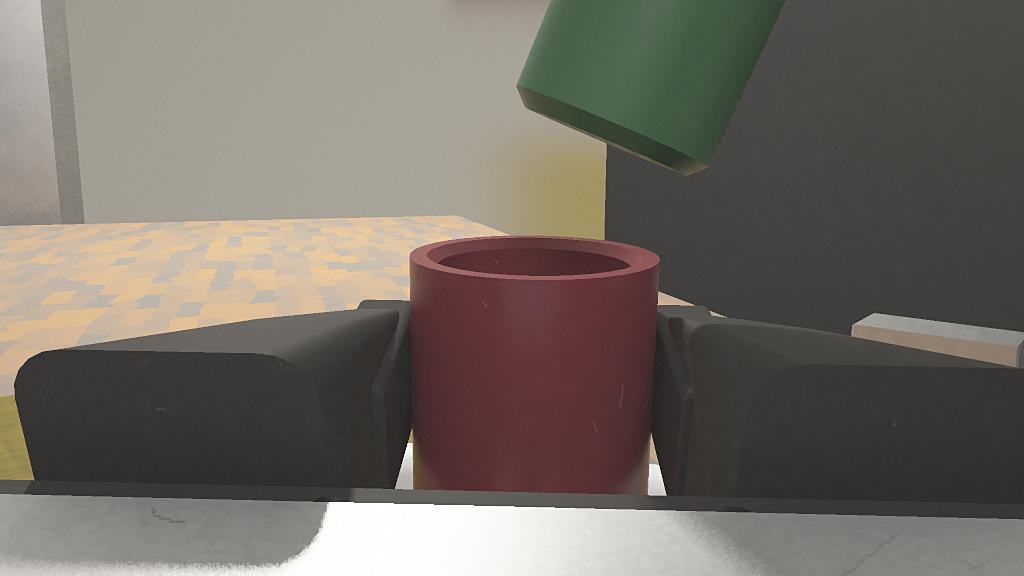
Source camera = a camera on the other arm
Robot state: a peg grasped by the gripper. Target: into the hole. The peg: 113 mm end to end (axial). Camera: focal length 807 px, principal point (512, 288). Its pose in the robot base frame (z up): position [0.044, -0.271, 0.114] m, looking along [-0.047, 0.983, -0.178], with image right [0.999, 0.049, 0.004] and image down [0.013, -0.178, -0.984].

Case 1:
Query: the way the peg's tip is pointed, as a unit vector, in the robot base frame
[-0.38, 0.01, -0.93]
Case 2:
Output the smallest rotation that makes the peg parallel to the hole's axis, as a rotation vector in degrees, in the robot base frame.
[2, -22, -1]
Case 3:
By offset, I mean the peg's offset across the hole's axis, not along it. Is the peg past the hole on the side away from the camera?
No
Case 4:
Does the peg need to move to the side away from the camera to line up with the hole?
Yes
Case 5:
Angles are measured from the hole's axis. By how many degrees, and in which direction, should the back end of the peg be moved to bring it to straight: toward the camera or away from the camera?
2°, toward the camera
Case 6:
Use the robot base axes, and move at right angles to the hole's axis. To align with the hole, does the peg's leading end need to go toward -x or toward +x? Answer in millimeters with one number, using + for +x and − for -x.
-8.9
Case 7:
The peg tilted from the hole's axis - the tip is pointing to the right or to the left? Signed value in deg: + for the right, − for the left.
-22
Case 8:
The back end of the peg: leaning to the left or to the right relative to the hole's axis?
Right
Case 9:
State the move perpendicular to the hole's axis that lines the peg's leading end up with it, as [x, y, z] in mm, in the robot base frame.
[-8.9, 6.5, 0.3]
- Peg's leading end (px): (605, 141)
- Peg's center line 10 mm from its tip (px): (637, 66)
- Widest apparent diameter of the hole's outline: 194 px
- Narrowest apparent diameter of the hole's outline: 34 px
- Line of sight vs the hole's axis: 80°
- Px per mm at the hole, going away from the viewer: 1.3
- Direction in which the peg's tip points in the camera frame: [-0.38, 0.90, 0.19]
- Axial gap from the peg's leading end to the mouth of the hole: 15.9 mm
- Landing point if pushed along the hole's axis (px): (601, 264)
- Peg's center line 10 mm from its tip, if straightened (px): (608, 59)
